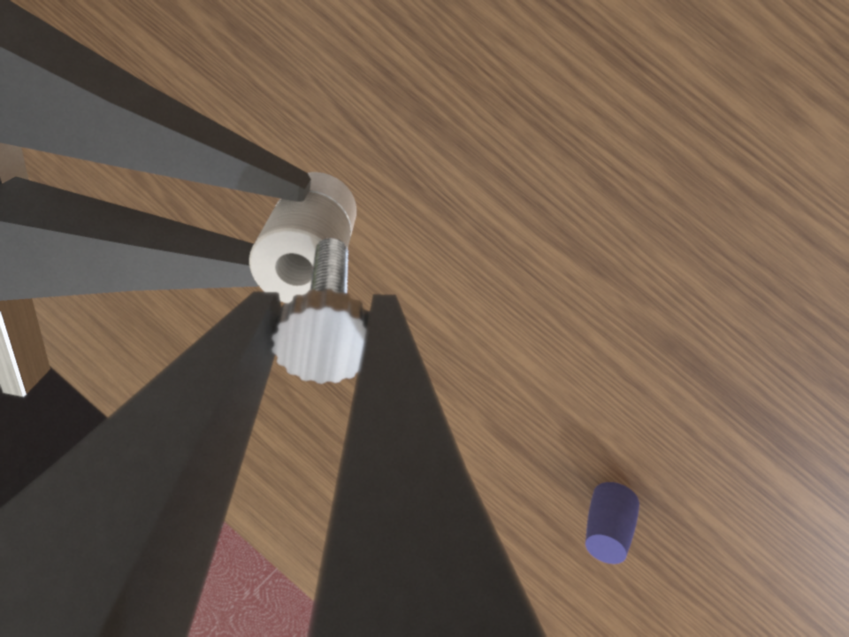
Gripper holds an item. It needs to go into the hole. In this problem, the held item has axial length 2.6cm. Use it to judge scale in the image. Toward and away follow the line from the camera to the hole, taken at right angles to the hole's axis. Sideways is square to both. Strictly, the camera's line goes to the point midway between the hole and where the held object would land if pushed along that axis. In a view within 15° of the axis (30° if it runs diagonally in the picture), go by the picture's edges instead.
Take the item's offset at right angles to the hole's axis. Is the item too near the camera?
Yes
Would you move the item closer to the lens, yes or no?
No
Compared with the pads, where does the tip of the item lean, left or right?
left
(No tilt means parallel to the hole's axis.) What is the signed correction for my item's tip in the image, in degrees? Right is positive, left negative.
6°
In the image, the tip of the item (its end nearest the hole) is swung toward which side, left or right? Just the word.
left
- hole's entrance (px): [294, 269]
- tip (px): [331, 251]
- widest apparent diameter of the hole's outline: 40 px
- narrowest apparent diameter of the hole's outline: 31 px
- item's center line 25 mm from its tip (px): [324, 341]
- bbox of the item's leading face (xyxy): [315, 237, 347, 264]
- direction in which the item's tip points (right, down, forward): [-0.10, -0.61, 0.79]
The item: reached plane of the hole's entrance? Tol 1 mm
yes
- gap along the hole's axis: 0.5 mm
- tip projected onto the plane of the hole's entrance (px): [331, 249]
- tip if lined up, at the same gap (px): [294, 271]
